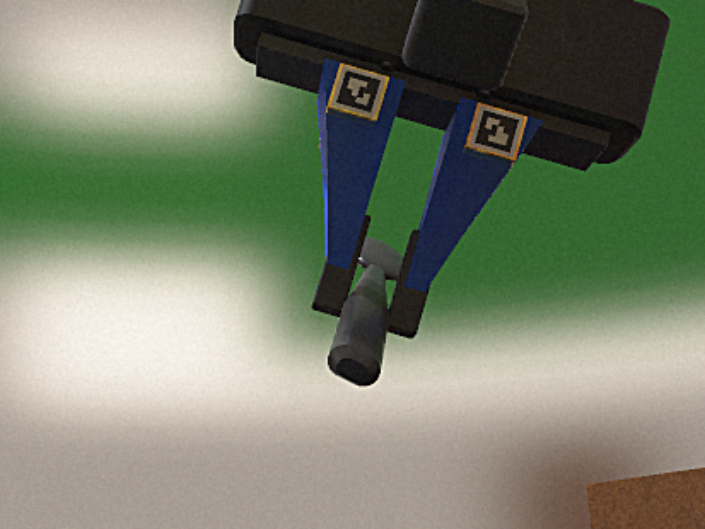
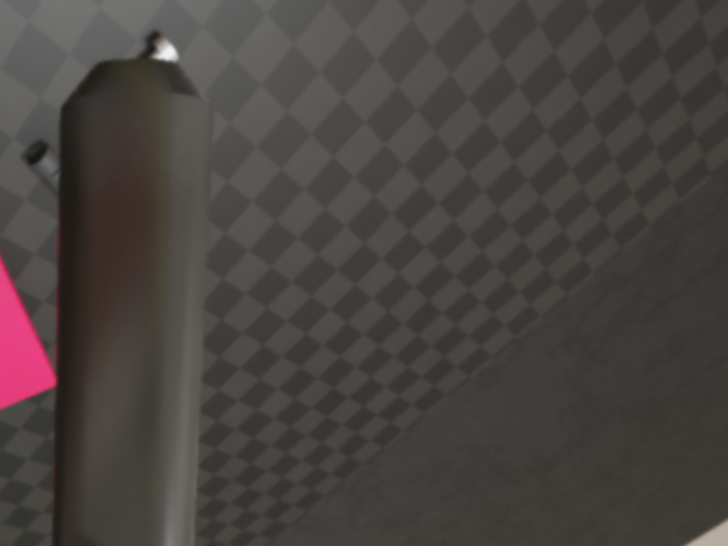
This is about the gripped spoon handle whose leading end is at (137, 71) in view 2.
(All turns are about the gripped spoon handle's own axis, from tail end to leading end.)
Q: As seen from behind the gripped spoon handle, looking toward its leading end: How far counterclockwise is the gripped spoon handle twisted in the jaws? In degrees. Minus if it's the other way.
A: 11

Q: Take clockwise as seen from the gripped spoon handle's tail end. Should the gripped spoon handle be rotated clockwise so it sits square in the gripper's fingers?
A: yes

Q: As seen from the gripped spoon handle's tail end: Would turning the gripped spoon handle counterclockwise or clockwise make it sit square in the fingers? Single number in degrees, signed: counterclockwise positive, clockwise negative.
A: -11

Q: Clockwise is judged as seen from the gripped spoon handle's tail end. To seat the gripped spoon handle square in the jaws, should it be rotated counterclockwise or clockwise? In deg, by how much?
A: clockwise, 11°
